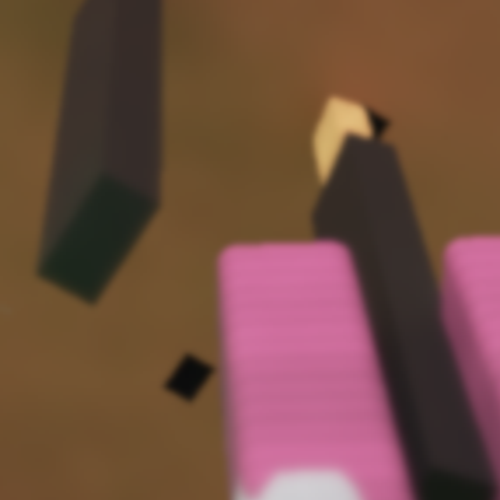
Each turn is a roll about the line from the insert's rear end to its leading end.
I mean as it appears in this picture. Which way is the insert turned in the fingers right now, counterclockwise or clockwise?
Clockwise
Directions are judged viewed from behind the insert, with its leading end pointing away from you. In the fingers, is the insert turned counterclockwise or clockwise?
Clockwise
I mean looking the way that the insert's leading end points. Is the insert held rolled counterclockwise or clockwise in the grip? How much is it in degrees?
Clockwise, 21 degrees
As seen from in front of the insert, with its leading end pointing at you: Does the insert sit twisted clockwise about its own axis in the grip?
No
